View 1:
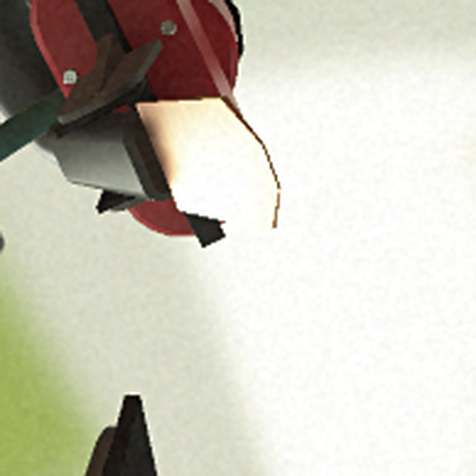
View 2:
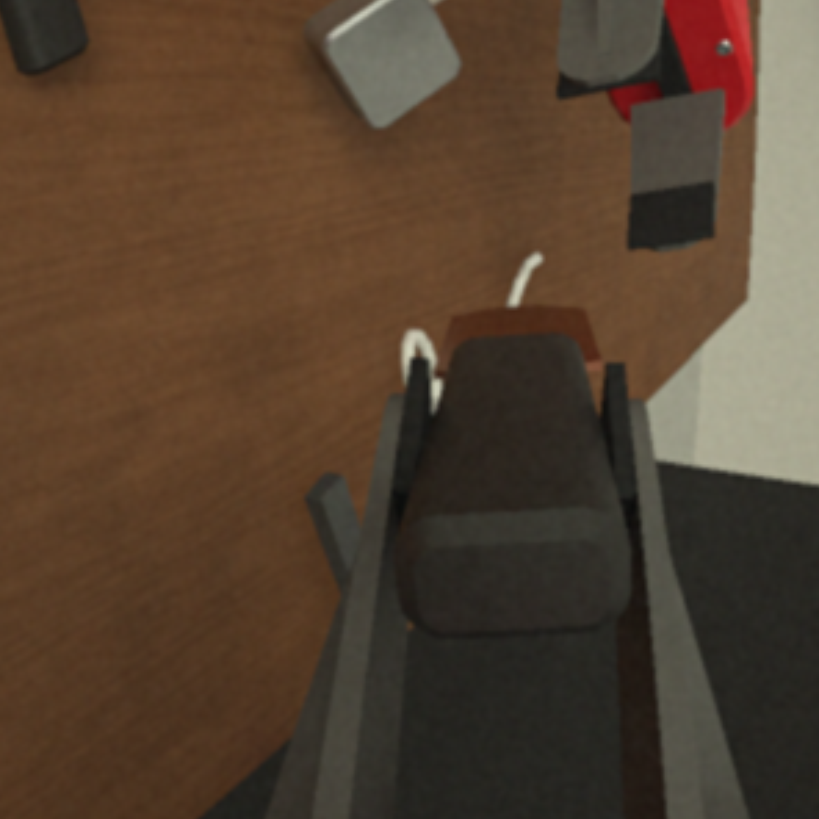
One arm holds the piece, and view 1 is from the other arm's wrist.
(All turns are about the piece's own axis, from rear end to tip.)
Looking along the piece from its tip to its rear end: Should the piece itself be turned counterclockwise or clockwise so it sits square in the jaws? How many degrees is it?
counterclockwise, 5°
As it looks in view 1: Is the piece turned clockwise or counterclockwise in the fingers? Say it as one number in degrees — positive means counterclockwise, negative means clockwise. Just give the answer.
-5
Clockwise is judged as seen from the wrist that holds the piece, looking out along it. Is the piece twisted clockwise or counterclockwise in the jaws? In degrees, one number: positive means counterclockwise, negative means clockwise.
5
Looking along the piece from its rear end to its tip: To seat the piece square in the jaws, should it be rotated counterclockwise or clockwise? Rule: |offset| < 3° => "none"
clockwise
